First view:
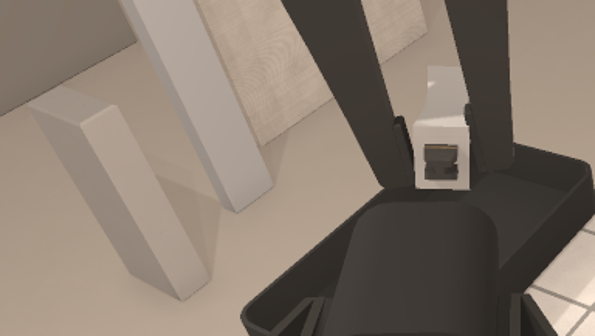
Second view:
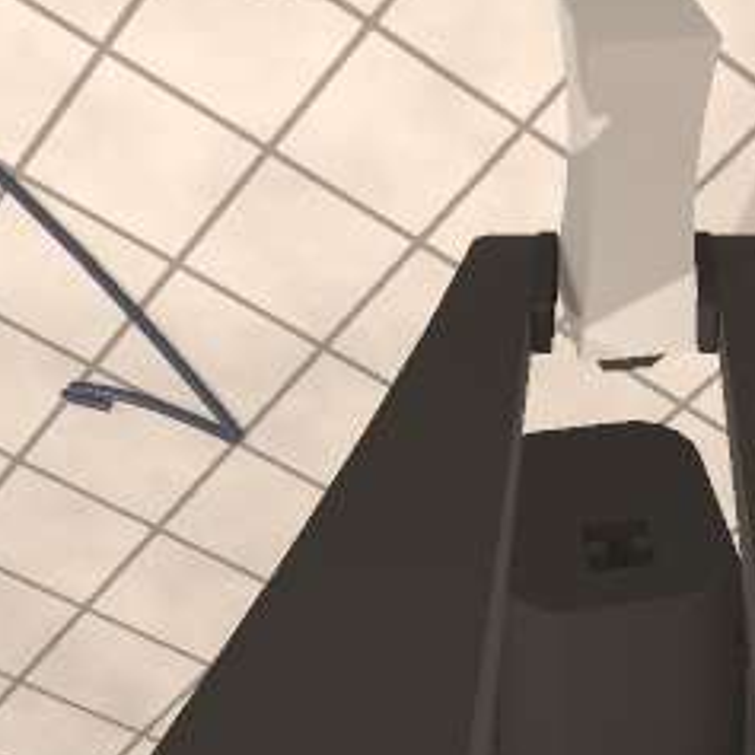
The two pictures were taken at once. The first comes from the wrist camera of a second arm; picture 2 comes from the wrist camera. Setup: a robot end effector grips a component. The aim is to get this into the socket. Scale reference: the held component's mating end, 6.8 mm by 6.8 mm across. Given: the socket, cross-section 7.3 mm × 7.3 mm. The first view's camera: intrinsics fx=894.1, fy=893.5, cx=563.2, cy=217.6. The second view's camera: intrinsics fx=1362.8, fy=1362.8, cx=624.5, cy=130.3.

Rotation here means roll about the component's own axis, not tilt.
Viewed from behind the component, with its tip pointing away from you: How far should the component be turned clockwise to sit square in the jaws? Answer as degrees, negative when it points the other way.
12

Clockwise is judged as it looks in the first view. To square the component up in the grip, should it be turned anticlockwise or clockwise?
Anticlockwise

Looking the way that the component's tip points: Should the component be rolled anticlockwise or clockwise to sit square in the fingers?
Clockwise

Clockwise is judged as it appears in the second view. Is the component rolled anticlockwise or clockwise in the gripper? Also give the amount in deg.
12° anticlockwise

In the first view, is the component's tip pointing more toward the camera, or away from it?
Toward
